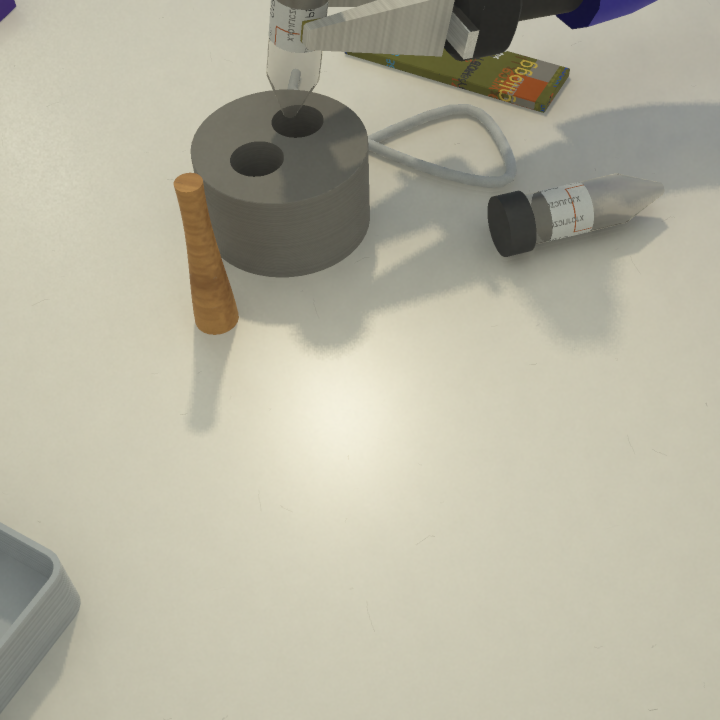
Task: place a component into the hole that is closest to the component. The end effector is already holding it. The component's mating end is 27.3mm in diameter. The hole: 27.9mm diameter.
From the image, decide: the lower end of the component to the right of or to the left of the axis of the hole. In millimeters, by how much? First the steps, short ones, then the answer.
Lower end at (289, 113), hole at (297, 121)
Gap along the axis ≈ 4.3 mm
Pushed straight in, it lands at (290, 120)
Its miss has a component of 7.3 px to the left
Scale that way ≈ 1.88 px/mm
Offset = 7.3 / 1.88 = 3.9 mm
=> 3.9 mm left

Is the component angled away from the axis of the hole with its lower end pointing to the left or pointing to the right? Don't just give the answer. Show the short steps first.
Lower end at (289, 113)
50 mm back along its center line: (297, 30)
If it were straight, that would be at (281, 29)
The difference has a component of 15.7 px to the right
At about 2.05 px/mm, that's 15.7 / 2.05 = 7.7 mm
Its upper end leans asin(7.7 / 50) = 9° that way, so its lower end points to the left
=> Left

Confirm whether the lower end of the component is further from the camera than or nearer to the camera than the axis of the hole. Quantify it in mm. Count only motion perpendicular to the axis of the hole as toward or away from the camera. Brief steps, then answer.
Lower end at (289, 113), hole at (297, 121)
Gap along the axis ≈ 4.3 mm
Pushed straight in, it lands at (290, 120)
Its miss has a component of 1.3 px further from the camera
Scale that way ≈ 1.18 px/mm
Offset = 1.3 / 1.18 = 1.1 mm
=> 1.1 mm further

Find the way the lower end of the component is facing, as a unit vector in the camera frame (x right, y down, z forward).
[-0.13, 0.62, 0.78]

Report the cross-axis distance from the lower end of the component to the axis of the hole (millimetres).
4.0
